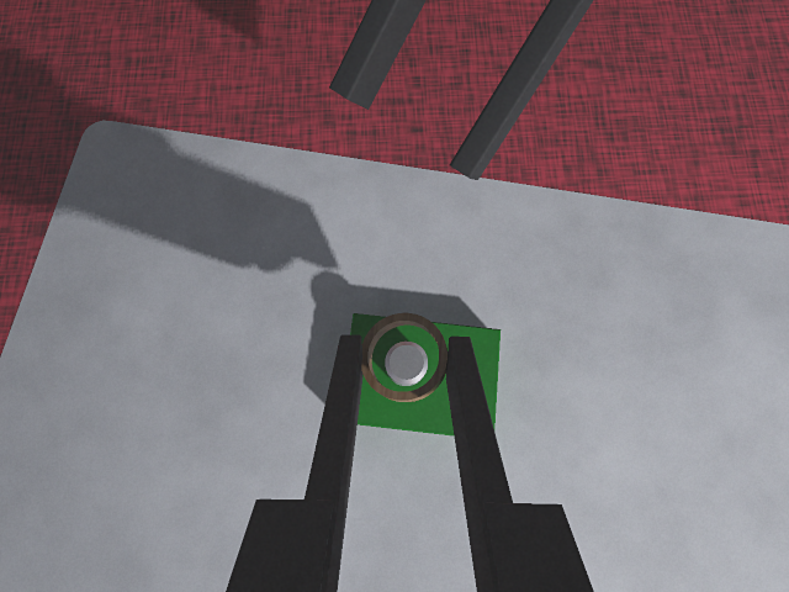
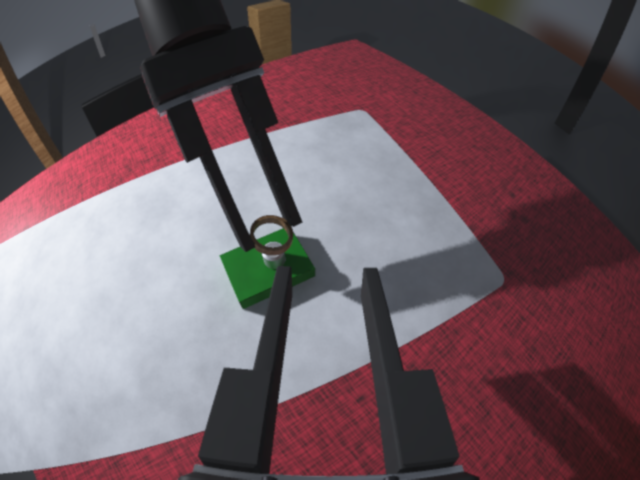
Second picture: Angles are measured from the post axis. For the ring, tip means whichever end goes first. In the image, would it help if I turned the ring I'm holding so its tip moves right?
Yes
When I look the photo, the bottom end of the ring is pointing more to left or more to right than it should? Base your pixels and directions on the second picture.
left
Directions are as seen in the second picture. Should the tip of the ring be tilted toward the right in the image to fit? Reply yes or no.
yes
